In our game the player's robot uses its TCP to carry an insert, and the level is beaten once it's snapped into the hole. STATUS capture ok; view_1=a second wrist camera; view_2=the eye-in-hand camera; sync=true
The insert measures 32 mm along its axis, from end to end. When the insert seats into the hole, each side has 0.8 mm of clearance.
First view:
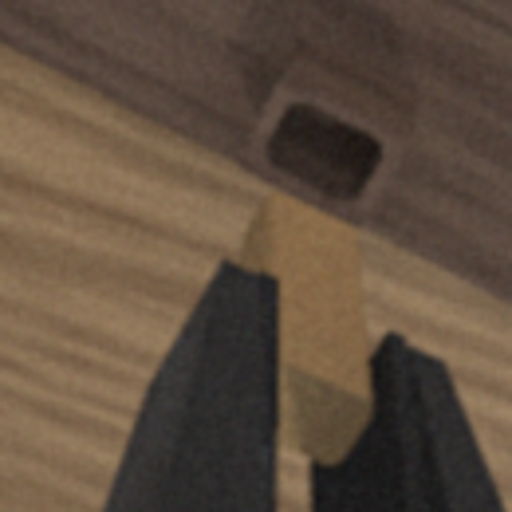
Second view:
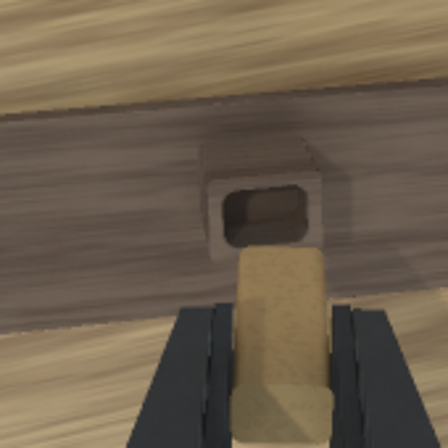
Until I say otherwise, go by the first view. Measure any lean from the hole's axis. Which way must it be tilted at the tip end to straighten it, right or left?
right
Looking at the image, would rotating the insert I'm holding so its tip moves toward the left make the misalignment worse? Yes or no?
Yes
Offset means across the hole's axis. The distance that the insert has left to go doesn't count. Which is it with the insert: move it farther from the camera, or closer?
Move it closer to the camera, 1.4 mm.
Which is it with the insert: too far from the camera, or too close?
Too far from the camera, 1.4 mm.
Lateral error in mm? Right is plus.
0.8 mm
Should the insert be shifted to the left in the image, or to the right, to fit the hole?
It should be shifted to the left.
